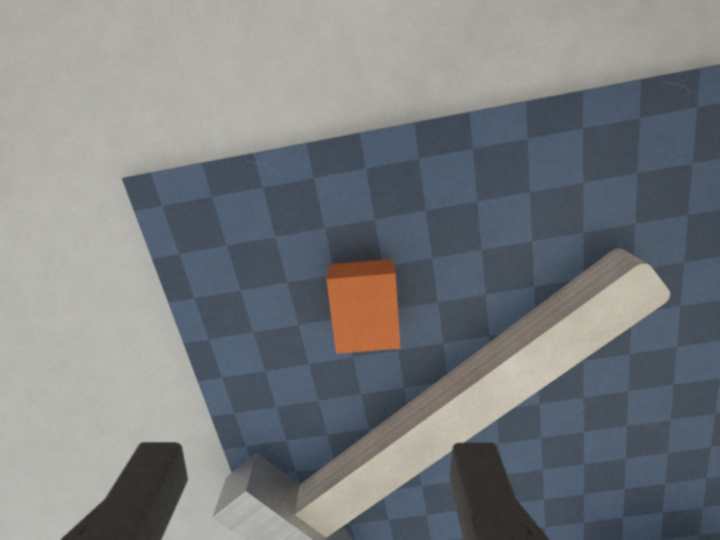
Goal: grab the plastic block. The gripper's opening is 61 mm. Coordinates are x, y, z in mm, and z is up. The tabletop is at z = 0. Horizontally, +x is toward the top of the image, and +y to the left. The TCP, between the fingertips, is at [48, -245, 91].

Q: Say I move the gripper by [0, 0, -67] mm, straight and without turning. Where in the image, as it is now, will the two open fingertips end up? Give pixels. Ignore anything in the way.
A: [251, 323] and [417, 323]

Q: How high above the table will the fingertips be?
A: 24 mm

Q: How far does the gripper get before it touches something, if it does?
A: All the way

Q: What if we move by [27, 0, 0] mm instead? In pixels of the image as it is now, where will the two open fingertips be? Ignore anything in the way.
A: [167, 361] and [460, 361]

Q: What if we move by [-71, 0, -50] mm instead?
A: [257, 505] and [413, 505]

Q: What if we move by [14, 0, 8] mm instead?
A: [161, 437] and [463, 437]

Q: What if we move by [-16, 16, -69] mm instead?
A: [216, 357] and [374, 357]

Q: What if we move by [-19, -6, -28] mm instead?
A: [246, 438] and [447, 439]

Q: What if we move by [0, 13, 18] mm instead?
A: [87, 531] and [401, 531]

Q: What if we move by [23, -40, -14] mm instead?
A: [358, 344] and [613, 344]
